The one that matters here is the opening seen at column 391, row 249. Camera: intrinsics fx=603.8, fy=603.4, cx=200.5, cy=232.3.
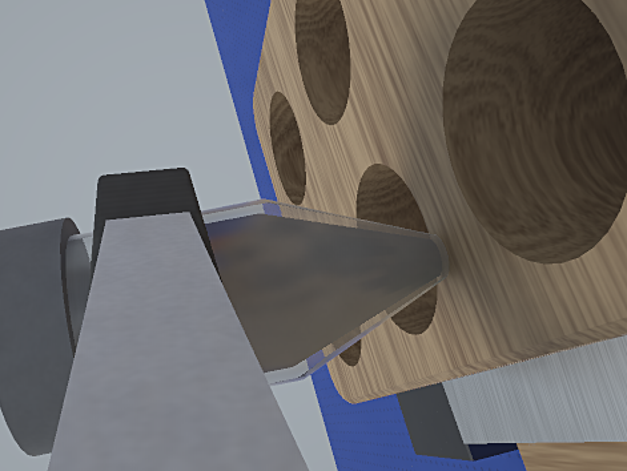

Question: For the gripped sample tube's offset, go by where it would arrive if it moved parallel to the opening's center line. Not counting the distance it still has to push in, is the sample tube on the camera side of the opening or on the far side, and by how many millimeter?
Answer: On the camera side, 16.2 mm.
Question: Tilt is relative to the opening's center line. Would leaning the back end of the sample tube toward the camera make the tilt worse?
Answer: No
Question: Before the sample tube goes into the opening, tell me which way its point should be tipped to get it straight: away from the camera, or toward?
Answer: Away
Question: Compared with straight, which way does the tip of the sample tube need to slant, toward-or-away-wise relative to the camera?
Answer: Away from the camera
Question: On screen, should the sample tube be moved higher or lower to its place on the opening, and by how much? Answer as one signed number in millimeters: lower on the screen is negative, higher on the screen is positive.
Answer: +2.7 mm
